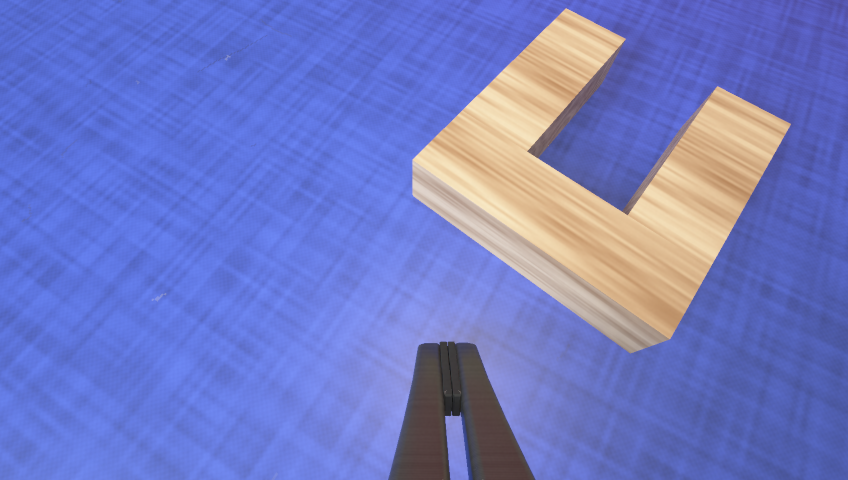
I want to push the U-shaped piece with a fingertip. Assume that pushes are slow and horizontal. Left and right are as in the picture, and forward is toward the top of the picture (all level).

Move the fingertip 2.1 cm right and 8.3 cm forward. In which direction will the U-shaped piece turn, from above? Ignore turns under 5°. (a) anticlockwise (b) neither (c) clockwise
c
